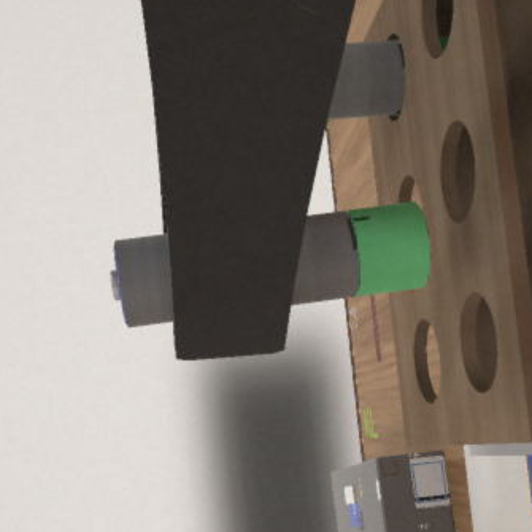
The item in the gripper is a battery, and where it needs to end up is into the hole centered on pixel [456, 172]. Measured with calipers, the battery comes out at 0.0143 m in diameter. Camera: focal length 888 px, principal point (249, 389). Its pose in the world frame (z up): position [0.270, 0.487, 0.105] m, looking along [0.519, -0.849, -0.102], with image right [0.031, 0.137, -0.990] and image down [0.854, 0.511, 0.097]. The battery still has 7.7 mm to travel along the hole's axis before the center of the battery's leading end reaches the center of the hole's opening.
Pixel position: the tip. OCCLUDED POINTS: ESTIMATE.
(418, 244)

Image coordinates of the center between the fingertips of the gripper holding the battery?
(221, 303)

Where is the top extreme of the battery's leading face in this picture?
(414, 201)

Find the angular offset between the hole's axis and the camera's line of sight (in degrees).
70.3 degrees

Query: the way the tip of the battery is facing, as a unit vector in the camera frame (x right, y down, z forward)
[0.99, -0.14, 0.08]

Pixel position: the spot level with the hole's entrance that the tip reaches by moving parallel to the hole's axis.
(463, 241)

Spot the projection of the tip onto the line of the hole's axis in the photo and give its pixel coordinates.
(412, 175)

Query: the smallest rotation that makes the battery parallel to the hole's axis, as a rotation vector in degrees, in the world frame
[0, -3, 0]

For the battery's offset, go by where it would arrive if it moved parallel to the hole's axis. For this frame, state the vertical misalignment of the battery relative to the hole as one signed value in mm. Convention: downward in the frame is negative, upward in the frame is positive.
-11.4 mm

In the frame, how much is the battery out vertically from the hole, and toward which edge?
11.4 mm, toward the bottom edge

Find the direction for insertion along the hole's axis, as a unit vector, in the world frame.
[0.00, 0.00, -1.00]

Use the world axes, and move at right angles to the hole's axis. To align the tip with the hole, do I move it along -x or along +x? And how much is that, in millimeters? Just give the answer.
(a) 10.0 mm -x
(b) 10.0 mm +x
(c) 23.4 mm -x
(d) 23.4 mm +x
a

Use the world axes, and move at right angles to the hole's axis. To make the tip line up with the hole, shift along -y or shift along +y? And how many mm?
-y, 5.8 mm

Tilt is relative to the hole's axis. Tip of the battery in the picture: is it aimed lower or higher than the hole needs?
higher
